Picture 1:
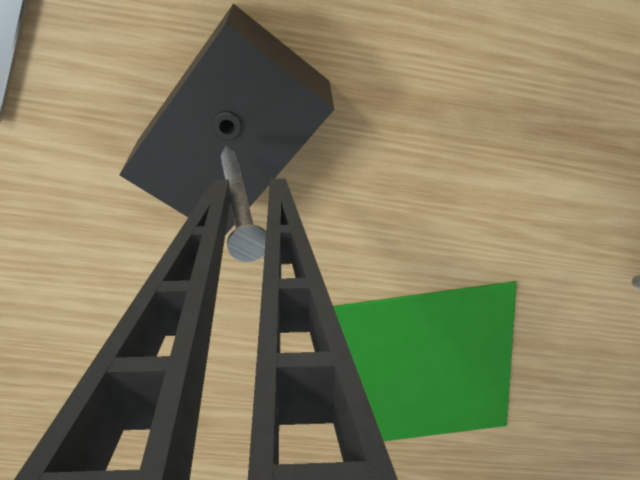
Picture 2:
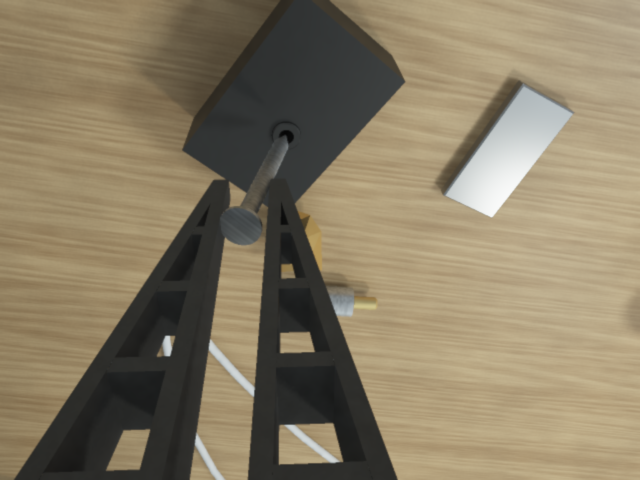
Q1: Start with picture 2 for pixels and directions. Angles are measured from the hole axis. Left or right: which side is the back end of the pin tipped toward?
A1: Left

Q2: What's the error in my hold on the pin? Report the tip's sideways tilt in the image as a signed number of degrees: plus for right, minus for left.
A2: 10.7°

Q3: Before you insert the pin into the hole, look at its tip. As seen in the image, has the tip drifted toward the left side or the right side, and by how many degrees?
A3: The right side, 10.7 degrees

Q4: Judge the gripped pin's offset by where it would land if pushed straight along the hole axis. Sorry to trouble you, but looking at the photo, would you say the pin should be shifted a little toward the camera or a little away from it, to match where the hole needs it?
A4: away

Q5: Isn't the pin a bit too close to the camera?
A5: Yes

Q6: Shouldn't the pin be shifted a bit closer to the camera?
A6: No
